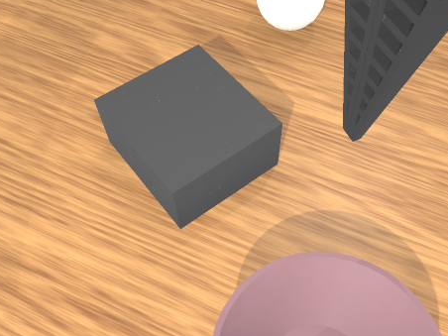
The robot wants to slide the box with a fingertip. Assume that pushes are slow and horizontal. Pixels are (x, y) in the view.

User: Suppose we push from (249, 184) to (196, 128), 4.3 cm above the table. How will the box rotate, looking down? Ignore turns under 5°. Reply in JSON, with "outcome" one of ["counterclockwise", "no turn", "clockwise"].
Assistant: {"outcome": "no turn"}
